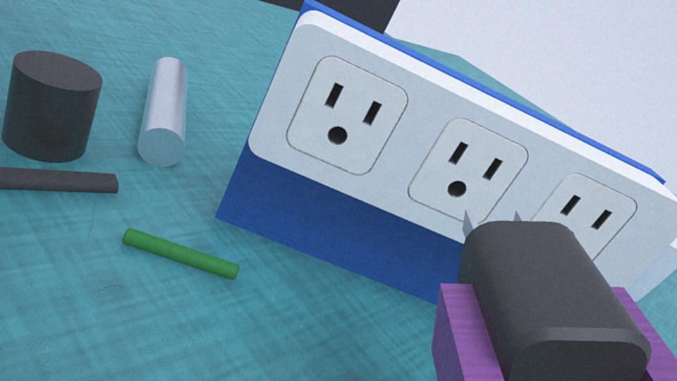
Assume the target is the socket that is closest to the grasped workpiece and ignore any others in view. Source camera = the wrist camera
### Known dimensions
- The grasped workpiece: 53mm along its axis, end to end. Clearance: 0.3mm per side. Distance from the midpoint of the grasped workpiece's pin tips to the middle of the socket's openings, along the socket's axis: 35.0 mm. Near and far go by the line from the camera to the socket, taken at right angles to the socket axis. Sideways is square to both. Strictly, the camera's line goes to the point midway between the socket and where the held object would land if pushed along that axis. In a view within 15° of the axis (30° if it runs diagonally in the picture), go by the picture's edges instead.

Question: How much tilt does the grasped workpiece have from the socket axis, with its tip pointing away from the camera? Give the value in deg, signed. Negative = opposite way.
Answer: 0
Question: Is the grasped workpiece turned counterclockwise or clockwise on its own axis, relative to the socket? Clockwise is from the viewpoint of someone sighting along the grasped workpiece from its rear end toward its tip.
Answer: counterclockwise
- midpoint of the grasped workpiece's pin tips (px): [488, 235]
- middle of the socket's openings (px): [466, 174]
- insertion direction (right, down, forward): [0.02, -0.48, 0.88]
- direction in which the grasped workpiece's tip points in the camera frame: [0.01, -0.49, 0.87]
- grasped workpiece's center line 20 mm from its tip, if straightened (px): [509, 284]
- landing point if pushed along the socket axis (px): [462, 175]
